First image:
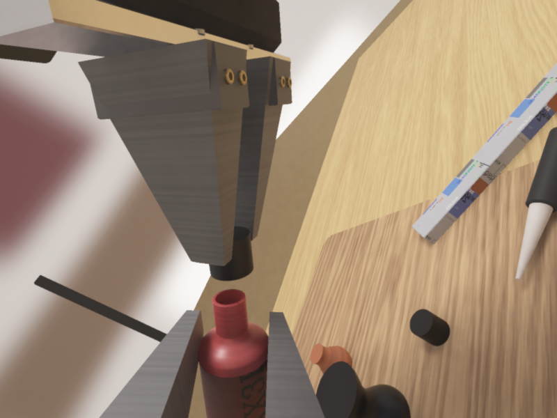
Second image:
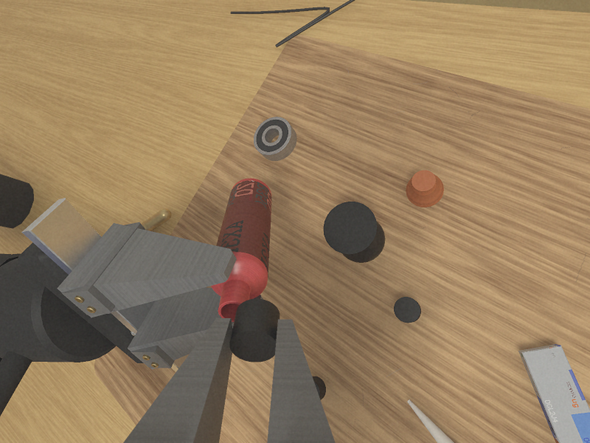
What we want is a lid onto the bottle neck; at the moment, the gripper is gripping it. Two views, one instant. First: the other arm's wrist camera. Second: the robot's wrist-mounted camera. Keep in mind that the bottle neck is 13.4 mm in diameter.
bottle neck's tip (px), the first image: (228, 297)
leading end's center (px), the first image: (232, 270)
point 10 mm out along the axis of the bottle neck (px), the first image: (226, 274)
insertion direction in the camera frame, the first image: [0.06, 0.97, 0.25]
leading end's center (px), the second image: (258, 314)
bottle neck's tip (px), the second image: (232, 312)
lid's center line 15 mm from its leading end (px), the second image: (254, 343)
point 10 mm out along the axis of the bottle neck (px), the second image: (230, 329)
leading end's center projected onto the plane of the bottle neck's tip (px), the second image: (258, 304)
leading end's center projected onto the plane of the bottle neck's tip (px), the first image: (233, 281)
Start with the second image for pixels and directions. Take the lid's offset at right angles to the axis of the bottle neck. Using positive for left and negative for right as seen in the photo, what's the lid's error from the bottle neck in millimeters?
-11.0 mm
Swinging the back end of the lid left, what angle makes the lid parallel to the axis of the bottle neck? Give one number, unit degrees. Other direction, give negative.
-2
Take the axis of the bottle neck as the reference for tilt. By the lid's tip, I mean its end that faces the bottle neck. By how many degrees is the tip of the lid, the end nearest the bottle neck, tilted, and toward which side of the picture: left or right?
2° to the right
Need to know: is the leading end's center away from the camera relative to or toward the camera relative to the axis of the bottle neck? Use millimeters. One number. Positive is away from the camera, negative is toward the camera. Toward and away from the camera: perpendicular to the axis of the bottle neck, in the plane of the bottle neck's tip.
-6.3
